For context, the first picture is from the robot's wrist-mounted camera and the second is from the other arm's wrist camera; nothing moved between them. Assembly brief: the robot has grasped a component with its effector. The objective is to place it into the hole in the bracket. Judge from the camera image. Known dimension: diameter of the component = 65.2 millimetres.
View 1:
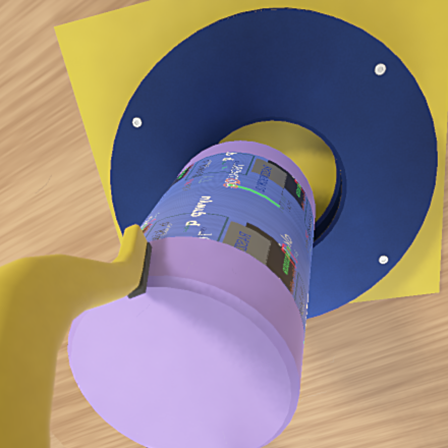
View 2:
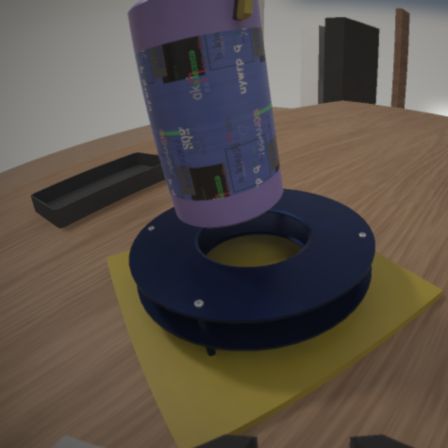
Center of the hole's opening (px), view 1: (267, 195)
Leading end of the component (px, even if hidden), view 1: (241, 211)
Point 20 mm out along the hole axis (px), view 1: (269, 210)
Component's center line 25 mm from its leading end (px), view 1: (232, 235)
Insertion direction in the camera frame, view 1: [0.13, -0.53, 0.84]
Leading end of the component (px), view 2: (229, 199)
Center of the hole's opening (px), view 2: (253, 233)
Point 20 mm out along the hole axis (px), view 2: (251, 204)
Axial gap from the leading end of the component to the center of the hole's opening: 2.53 cm
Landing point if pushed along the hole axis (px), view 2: (233, 236)
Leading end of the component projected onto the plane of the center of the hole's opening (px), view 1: (242, 192)

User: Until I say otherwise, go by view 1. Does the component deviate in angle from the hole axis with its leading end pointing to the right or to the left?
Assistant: Right

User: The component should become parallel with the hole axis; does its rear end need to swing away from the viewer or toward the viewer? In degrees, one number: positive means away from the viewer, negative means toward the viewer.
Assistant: -1

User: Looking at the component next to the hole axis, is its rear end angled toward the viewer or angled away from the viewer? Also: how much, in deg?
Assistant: 1° away

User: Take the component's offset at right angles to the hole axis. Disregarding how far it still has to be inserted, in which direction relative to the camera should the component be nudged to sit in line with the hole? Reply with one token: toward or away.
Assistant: away

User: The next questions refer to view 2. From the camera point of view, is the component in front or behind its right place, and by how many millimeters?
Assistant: In front, 1.8 mm

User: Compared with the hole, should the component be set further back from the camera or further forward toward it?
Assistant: Further back
